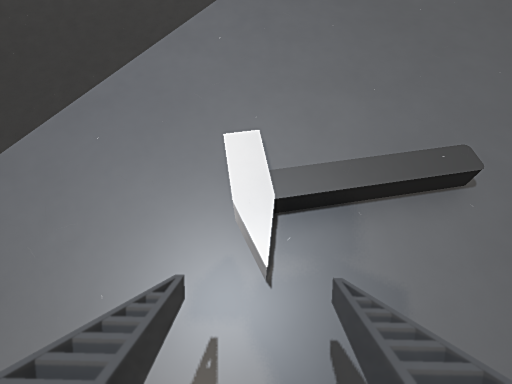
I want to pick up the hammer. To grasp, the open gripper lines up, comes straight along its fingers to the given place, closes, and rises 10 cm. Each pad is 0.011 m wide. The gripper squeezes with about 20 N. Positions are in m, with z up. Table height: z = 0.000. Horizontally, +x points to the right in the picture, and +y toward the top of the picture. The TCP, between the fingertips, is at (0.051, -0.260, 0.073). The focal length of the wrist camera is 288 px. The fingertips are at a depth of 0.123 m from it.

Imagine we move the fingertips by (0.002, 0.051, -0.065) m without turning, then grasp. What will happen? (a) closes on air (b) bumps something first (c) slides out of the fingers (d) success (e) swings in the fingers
e

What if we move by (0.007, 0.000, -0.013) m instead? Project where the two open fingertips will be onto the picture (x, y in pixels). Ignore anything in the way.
(205, 294) and (340, 297)

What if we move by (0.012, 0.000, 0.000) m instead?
(213, 286) and (360, 290)

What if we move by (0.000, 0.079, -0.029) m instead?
(210, 176) and (305, 178)

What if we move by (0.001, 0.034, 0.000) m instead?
(196, 216) and (324, 218)

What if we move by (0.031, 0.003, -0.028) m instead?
(257, 295) and (379, 298)

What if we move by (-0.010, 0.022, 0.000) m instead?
(170, 240) and (304, 242)

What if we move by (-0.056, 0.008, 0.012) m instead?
(44, 257) and (197, 260)
